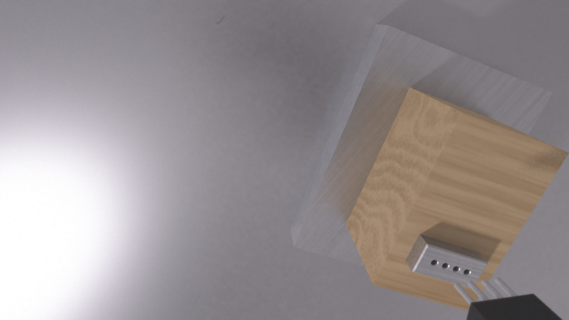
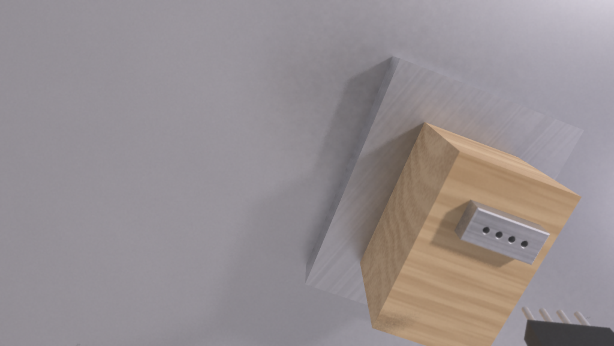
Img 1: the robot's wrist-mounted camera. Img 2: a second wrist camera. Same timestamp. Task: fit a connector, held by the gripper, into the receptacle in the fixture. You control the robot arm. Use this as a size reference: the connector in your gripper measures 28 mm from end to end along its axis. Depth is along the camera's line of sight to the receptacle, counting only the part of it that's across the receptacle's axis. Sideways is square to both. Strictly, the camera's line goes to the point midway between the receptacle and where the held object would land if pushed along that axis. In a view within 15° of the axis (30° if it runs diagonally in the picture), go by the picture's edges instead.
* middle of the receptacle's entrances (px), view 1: (451, 267)
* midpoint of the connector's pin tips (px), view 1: (477, 282)
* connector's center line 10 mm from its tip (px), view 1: (507, 314)
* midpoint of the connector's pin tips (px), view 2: (550, 311)
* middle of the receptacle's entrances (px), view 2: (505, 237)
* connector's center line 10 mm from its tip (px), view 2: (571, 341)
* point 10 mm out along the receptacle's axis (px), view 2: (524, 257)
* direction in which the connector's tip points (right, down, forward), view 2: [0.15, -0.25, 0.96]
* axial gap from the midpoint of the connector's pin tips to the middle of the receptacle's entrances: 17.6 mm
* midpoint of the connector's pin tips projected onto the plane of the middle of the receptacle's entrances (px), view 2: (515, 268)
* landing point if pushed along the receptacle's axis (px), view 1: (443, 241)
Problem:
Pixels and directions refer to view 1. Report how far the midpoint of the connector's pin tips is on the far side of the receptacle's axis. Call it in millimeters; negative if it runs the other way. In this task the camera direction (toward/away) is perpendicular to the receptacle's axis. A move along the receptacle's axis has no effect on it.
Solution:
-8.9
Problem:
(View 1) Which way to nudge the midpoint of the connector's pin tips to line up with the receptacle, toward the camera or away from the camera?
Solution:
away
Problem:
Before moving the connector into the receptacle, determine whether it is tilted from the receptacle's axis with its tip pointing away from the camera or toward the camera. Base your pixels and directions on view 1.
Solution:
toward
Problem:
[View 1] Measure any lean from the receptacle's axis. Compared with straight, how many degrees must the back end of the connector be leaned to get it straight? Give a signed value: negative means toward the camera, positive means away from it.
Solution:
-7°
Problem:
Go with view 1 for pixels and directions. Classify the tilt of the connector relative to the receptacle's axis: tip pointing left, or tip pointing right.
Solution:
left
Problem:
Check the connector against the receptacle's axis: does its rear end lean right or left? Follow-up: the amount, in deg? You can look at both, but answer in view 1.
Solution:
right, 4 deg
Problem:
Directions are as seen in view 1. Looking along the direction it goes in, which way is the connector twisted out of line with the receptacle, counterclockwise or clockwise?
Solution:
It's twisted 19° counterclockwise out of line.
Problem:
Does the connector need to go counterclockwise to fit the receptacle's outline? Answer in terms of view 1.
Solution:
No
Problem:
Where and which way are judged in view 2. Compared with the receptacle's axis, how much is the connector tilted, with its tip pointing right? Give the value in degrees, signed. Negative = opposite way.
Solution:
+3
